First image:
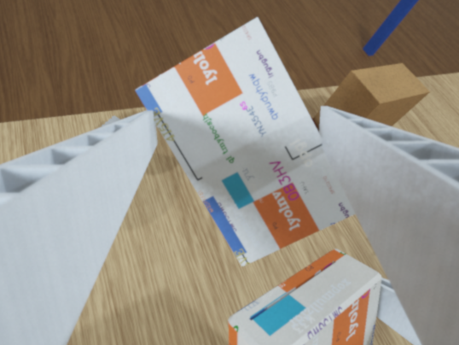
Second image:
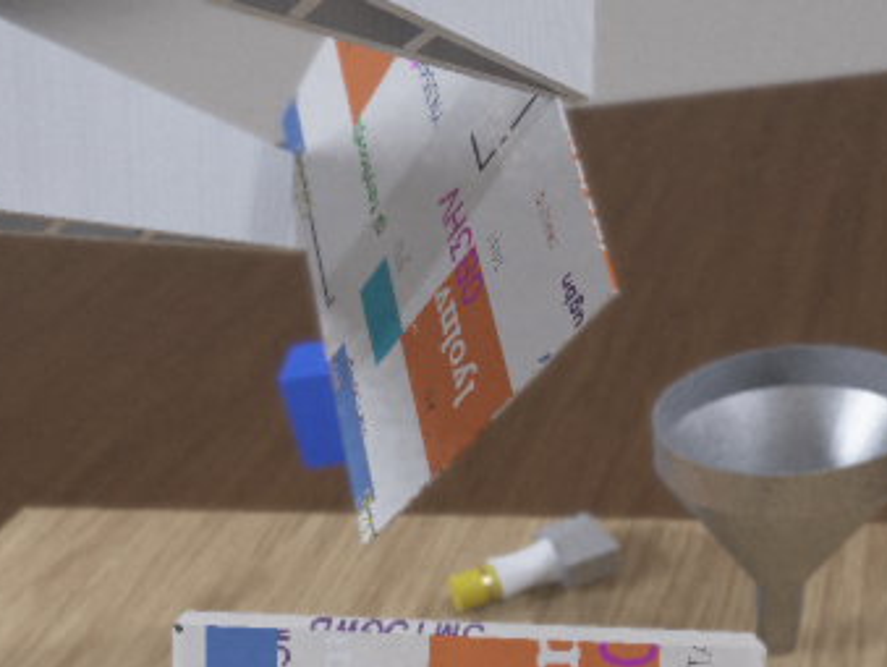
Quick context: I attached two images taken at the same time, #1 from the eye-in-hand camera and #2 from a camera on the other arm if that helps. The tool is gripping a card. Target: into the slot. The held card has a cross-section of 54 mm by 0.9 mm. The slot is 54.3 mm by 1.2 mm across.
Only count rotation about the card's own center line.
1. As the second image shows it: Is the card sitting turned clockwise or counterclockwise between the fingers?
counterclockwise
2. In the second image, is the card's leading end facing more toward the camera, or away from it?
toward
